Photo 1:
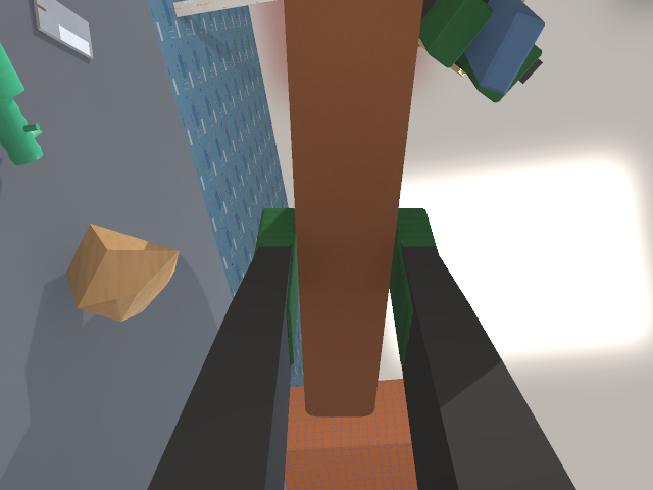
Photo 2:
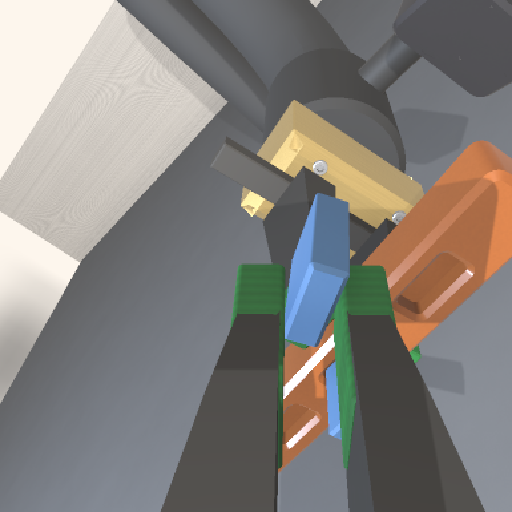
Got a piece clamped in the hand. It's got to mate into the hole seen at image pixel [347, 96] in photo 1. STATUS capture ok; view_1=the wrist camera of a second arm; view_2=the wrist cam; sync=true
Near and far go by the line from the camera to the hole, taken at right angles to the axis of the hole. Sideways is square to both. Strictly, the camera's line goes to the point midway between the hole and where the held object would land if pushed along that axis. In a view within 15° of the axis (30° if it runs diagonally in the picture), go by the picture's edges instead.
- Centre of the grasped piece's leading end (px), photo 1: (511, 57)
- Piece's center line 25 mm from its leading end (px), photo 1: (489, 25)
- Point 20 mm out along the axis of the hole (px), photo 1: (344, 63)
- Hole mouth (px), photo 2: (432, 287)
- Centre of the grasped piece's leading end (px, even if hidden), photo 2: (319, 231)
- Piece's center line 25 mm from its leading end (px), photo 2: (314, 308)
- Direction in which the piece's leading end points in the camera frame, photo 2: [0.07, -0.60, 0.79]
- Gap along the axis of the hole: 12.2 mm
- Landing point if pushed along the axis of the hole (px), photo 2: (317, 200)
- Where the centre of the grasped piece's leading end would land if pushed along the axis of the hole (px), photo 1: (531, 77)

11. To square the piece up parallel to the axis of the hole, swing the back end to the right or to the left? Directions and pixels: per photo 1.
Left

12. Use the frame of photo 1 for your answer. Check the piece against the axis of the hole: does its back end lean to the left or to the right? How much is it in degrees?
Right, 4.0 degrees

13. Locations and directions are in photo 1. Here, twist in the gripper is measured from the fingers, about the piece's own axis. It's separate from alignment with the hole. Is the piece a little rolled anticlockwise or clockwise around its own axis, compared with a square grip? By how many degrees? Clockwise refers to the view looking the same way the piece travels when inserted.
Clockwise, 16.4 degrees

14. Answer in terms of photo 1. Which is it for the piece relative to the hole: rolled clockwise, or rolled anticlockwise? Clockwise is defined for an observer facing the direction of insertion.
Anticlockwise

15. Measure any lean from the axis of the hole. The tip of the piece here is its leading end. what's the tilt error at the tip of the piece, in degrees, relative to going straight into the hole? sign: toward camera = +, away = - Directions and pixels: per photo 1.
+2.7°

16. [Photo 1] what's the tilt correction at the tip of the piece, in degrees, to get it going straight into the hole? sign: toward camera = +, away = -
-2.7°
